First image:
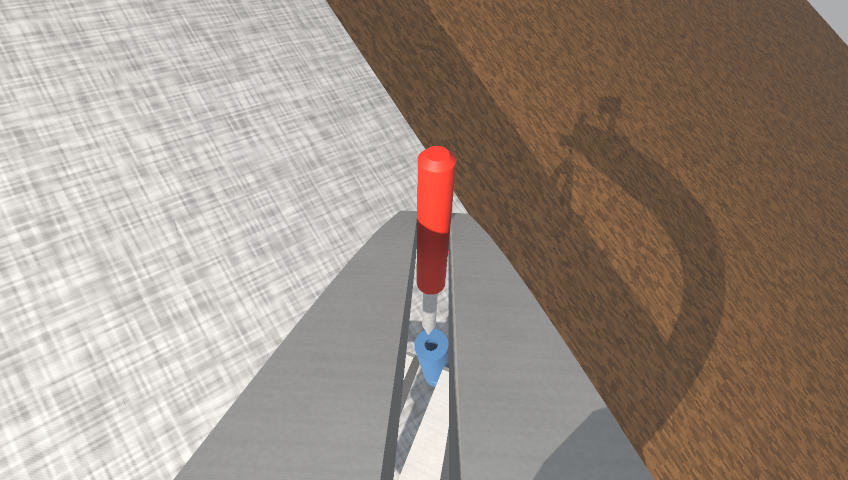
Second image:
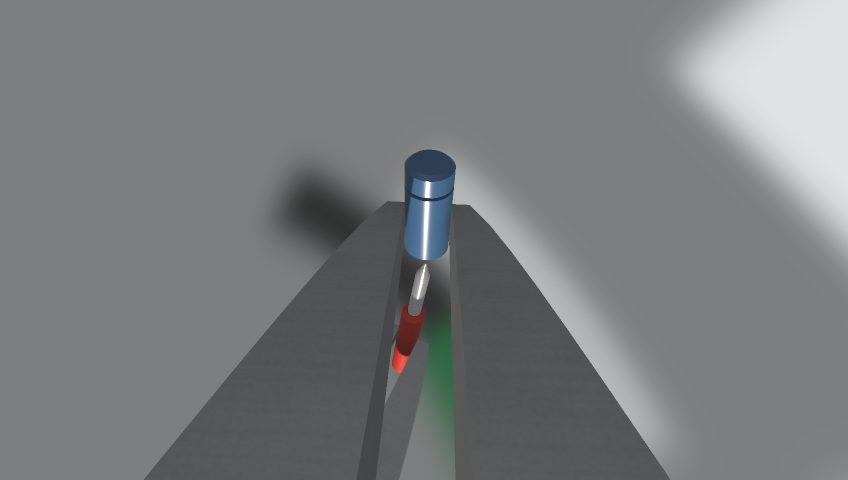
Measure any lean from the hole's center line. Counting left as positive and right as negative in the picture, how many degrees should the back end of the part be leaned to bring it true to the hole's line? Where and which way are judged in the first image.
9°
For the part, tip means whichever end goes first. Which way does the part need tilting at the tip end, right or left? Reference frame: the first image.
Right
